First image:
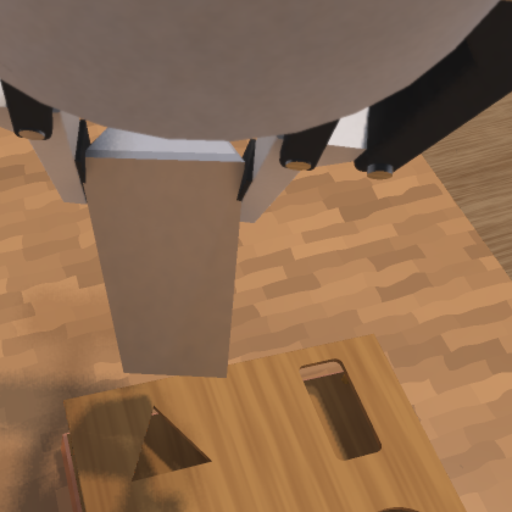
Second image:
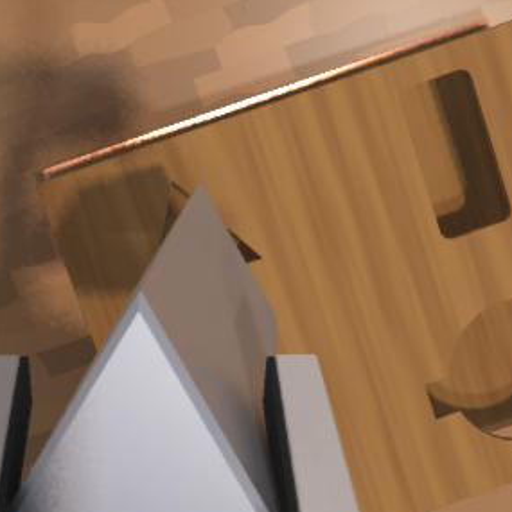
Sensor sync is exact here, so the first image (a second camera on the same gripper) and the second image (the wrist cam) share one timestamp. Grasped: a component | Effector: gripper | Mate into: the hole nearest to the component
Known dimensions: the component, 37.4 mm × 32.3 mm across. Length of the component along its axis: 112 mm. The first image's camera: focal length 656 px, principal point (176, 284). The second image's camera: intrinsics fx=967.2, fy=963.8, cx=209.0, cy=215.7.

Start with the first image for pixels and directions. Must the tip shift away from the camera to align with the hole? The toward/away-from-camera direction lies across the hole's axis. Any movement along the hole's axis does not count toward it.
No

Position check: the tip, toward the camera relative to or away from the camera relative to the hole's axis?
Away

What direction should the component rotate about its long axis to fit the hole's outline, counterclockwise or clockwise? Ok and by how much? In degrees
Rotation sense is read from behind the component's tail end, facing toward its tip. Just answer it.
Counterclockwise, 19.7°

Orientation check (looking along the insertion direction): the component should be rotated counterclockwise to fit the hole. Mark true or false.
True

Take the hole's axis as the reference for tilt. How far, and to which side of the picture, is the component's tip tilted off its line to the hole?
6.4° to the right

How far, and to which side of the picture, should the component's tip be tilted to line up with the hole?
6.4° to the left

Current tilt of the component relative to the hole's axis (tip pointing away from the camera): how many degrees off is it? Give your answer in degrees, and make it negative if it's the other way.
+3.2

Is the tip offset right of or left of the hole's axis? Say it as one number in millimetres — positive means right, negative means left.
-4

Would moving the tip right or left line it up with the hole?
Right
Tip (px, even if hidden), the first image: (176, 350)
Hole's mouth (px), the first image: (166, 448)
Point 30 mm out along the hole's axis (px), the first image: (171, 422)
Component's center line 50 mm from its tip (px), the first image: (172, 274)
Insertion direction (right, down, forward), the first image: [-0.09, 0.58, 0.81]
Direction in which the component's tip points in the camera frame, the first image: [0.03, 0.55, 0.83]
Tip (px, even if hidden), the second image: (199, 269)
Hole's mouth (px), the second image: (195, 245)
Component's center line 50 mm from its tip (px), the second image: (181, 325)
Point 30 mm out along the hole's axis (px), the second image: (200, 260)
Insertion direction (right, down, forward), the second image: [-0.06, -0.12, 0.99]
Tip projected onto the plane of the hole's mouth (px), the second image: (186, 226)
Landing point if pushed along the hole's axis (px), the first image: (161, 435)

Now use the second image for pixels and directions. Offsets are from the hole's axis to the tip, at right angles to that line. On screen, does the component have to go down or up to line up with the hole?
Down

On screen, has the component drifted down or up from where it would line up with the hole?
Up
